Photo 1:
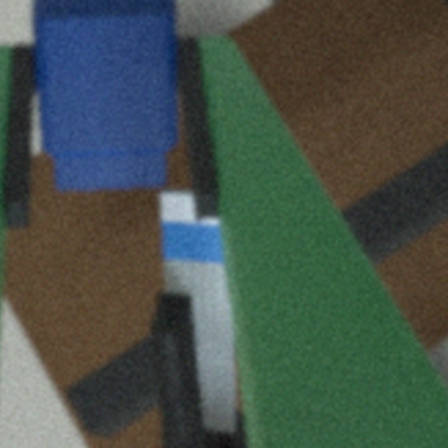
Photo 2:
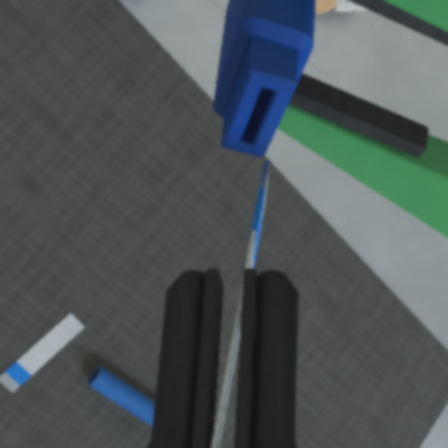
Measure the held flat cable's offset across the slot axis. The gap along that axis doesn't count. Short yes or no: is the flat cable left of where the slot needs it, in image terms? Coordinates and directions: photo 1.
No
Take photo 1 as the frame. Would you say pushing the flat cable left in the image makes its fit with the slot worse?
No
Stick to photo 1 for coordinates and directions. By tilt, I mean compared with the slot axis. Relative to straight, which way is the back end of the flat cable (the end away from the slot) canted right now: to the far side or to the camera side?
Far side
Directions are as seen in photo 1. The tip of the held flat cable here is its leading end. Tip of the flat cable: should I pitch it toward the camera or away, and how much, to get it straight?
Away, 4°
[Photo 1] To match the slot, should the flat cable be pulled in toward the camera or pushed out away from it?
Pushed out
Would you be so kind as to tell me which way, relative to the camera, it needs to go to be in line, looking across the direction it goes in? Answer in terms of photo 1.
Away from the camera
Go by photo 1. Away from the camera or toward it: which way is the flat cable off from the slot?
toward
